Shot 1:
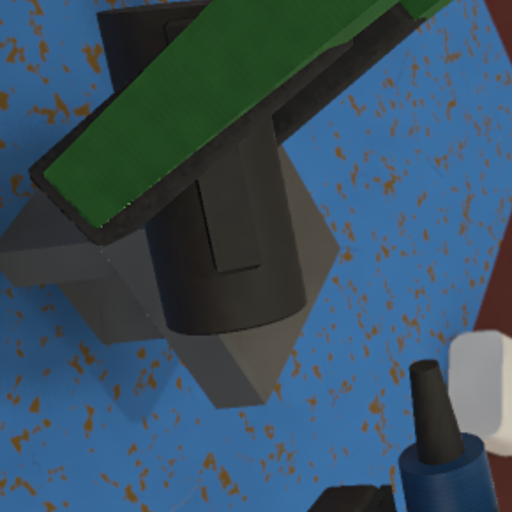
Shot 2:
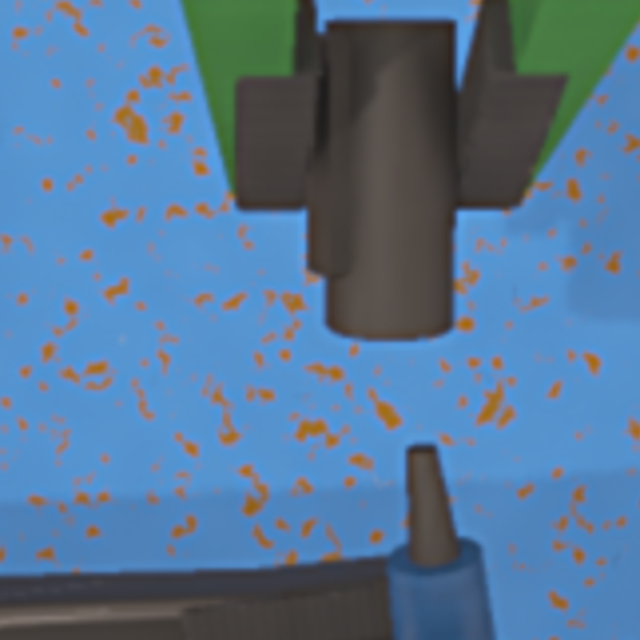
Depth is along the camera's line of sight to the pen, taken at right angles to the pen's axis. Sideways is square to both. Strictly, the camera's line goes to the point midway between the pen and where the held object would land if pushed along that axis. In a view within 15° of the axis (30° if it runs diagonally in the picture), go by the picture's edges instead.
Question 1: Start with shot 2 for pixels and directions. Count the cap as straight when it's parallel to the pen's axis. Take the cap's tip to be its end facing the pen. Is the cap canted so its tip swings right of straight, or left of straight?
Left
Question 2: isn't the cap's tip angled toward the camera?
yes
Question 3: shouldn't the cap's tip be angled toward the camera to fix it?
no
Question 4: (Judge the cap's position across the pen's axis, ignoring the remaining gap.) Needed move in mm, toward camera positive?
17.4 mm
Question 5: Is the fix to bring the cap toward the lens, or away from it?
Toward the lens, 17.4 mm.
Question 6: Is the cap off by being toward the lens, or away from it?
Away from the lens, 17.4 mm.
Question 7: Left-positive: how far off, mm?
1.5 mm
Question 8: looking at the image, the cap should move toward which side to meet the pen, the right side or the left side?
the right side
